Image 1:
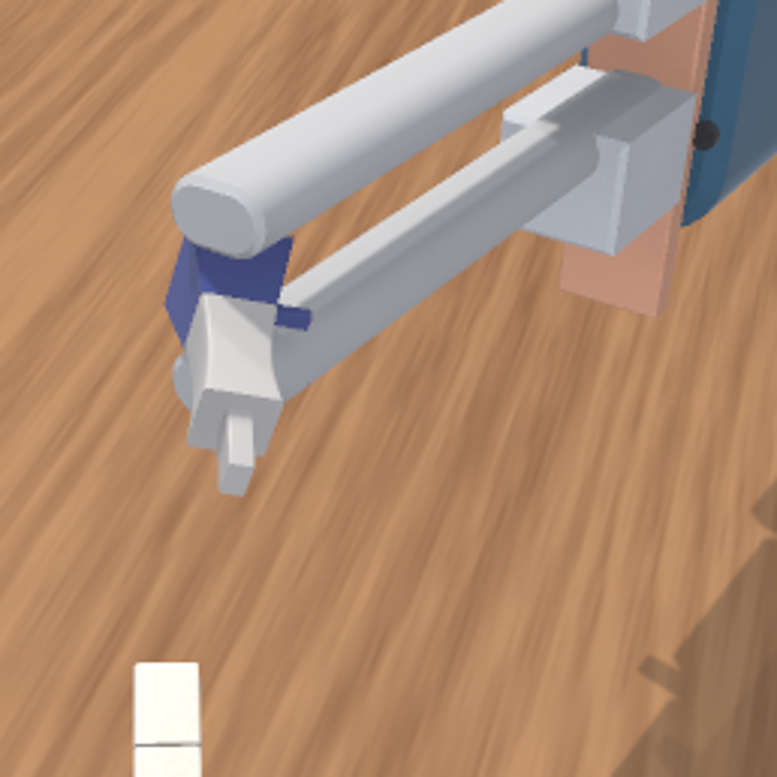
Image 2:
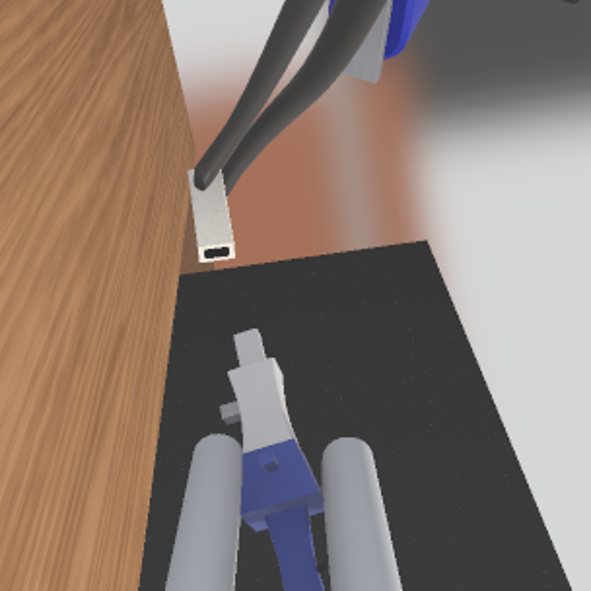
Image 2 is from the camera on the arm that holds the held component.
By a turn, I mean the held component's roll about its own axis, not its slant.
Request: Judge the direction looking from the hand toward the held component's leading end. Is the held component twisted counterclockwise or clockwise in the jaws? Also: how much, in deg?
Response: 13° counterclockwise
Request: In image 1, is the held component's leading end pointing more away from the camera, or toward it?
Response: toward
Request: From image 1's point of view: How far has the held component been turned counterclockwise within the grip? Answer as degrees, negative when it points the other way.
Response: -13
